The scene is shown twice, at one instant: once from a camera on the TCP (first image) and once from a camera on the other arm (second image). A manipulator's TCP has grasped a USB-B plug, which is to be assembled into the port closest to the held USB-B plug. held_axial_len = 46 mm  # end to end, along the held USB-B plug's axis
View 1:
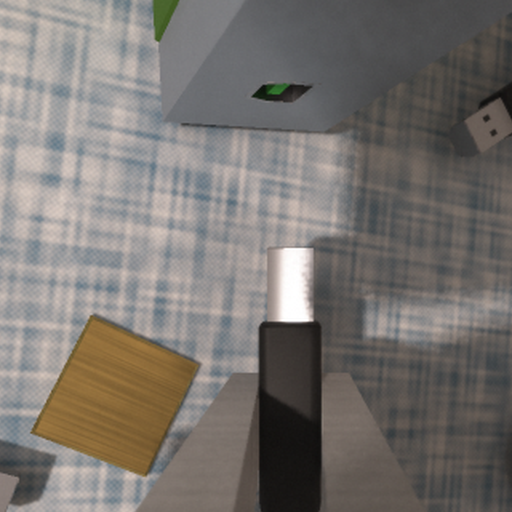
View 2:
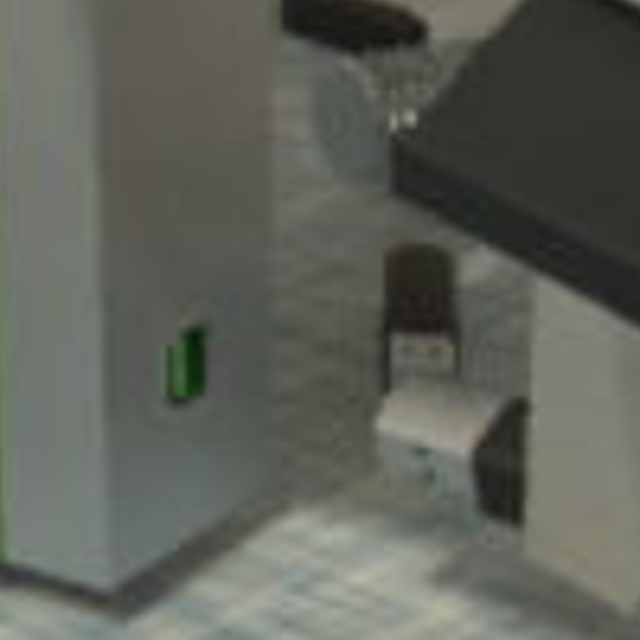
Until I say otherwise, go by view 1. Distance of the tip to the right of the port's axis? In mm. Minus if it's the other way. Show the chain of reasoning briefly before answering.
Tip at [290, 248], port at [280, 92]
Gap along the axis ≈ 25.0 mm
Pushed straight in, it lands at [282, 94]
Its miss has a component of 1.9 px to the right
Scale that way ≈ 6.19 px/mm
Offset = 1.9 / 6.19 = 0.3 mm
Final answer: 0.3
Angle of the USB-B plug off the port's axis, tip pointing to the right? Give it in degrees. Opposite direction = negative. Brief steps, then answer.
Tip at [290, 248]
30 mm back along its center line: [290, 432]
If it were straight, that would be at [300, 433]
The difference has a component of 10.2 px to the left
At about 6.15 px/mm, that's 10.2 / 6.15 = 1.7 mm
Its back end leans asin(1.7 / 30) = 3° that way, so its tip points to the right
Final answer: 3
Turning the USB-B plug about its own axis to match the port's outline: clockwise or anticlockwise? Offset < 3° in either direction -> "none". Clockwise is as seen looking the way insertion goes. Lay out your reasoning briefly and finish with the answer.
Across its tip, its midline runs from [268, 248] to [313, 248]
Matched to the port, that would run from [269, 247] to [311, 248]
So it's rolled about 24° anticlockwise
Final answer: clockwise
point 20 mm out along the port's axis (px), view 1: [286, 216]
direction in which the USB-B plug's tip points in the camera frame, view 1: [0.00, -1.00, -0.02]
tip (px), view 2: [394, 423]
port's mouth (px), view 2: [186, 368]
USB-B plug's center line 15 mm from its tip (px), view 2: [522, 463]
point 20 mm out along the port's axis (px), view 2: [349, 407]
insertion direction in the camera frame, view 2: [-0.86, -0.24, 0.44]
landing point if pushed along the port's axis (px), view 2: [190, 374]
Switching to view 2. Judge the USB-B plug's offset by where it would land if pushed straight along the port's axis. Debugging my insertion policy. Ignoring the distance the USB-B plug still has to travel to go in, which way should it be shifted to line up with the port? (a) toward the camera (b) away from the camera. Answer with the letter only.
a
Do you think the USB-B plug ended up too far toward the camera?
No
